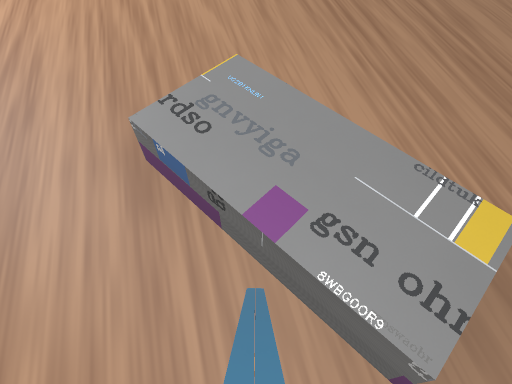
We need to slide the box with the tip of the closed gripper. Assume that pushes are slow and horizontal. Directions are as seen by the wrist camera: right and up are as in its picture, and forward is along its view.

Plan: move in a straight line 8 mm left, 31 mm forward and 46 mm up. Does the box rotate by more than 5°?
Yes.

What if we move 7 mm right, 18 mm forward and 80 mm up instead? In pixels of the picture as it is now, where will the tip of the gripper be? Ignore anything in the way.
(270, 103)

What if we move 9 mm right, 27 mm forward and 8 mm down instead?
(275, 295)
